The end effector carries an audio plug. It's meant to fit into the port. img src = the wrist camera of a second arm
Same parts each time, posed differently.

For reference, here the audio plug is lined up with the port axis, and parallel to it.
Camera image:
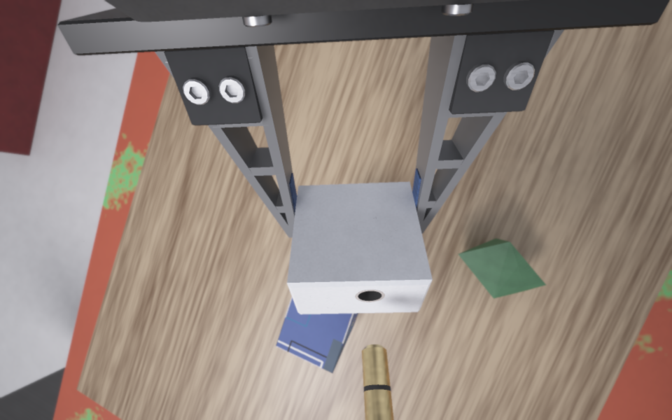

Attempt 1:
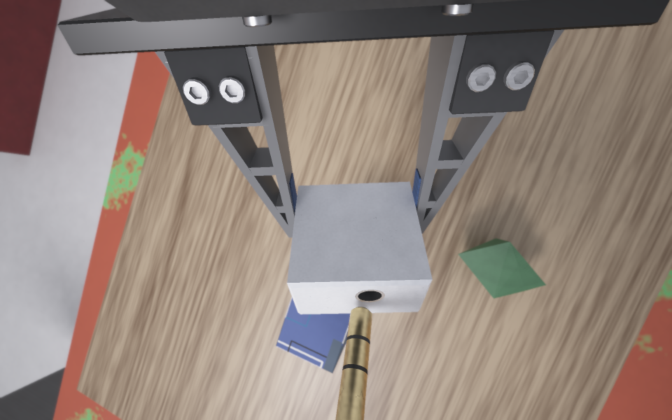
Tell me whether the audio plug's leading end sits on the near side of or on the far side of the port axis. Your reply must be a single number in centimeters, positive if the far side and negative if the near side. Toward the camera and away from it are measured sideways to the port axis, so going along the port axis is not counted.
0.44

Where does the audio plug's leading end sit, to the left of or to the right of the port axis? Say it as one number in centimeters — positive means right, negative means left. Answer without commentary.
-0.26

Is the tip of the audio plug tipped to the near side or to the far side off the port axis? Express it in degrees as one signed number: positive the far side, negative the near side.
9.5

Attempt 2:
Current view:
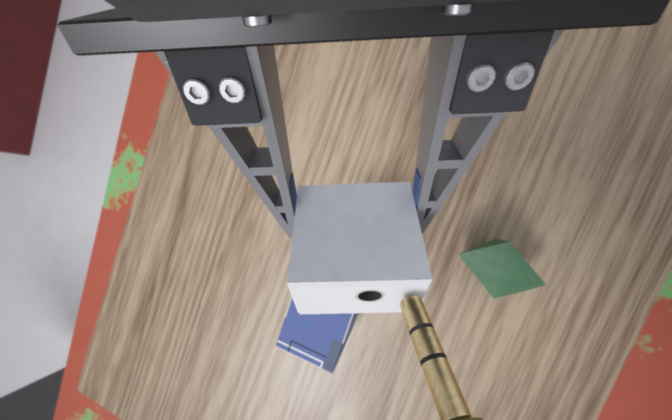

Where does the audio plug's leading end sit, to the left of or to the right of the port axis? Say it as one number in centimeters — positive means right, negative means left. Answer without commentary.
1.08

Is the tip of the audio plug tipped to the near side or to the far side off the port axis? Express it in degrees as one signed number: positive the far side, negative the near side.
7.0
